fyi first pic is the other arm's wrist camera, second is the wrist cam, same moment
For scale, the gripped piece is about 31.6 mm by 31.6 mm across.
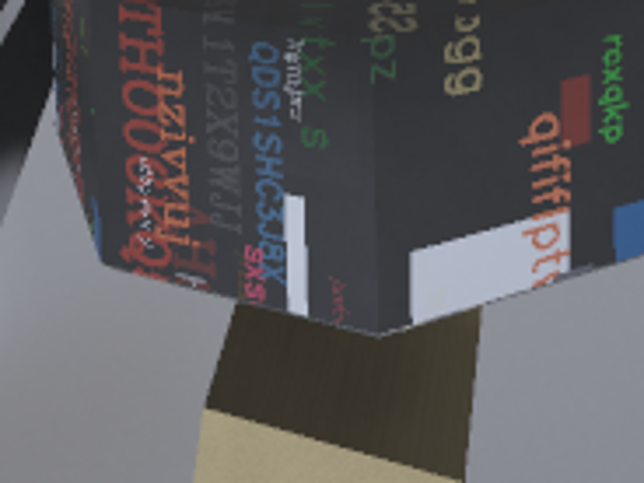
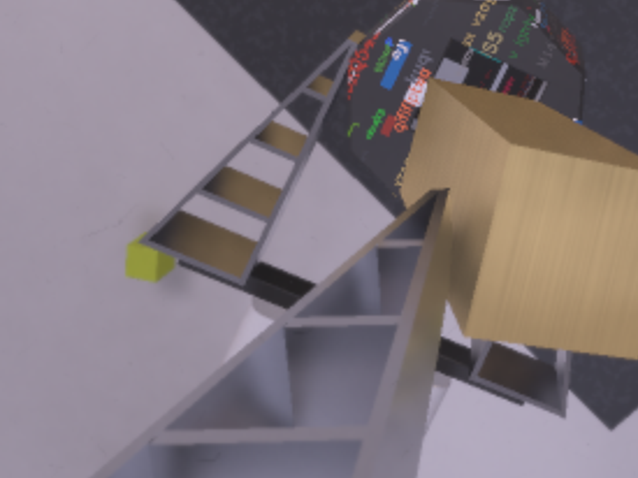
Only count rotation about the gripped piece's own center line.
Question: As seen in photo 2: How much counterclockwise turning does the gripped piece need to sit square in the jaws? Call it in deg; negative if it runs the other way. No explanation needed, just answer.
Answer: 16
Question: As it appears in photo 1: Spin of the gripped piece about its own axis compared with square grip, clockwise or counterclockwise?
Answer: counterclockwise
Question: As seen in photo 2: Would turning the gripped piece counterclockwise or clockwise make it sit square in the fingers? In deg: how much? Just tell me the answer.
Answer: 16° counterclockwise
